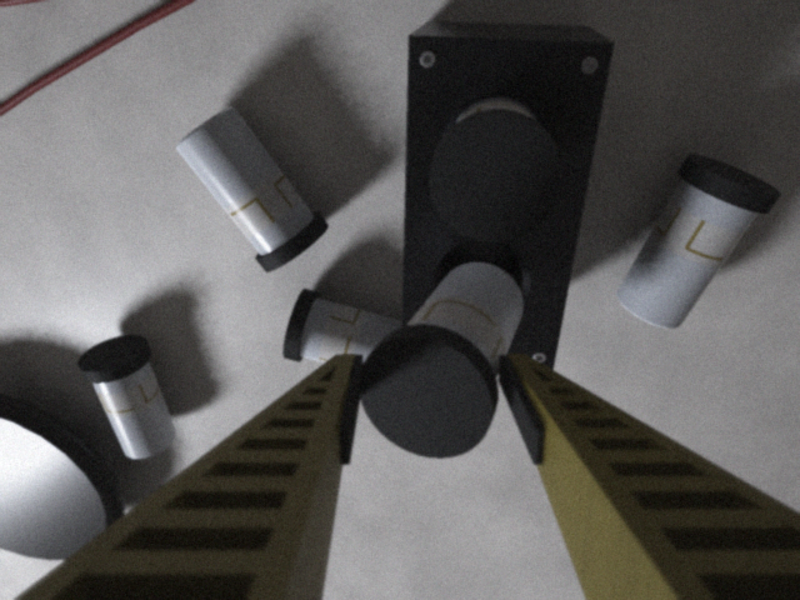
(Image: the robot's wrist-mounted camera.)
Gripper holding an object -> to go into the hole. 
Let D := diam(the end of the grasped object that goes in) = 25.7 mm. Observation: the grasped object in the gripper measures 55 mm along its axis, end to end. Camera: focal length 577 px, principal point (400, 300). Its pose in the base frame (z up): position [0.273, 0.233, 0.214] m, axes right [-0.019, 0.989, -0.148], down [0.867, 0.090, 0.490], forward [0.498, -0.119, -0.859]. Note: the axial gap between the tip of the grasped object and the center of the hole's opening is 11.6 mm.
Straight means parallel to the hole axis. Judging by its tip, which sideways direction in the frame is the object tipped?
Right

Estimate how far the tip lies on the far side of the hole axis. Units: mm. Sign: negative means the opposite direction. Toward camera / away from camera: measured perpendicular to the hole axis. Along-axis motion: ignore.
0.1

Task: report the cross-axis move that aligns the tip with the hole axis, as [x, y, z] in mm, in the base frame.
[-0.1, -0.1, 0.0]

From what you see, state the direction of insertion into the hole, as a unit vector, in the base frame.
[0.00, 0.00, -1.00]

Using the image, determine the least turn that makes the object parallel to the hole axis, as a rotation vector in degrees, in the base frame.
[-12, 5, 0]
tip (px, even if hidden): (480, 301)
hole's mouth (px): (481, 283)
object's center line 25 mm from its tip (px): (459, 338)
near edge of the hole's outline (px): (483, 245)
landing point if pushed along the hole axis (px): (481, 283)
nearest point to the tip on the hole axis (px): (480, 301)
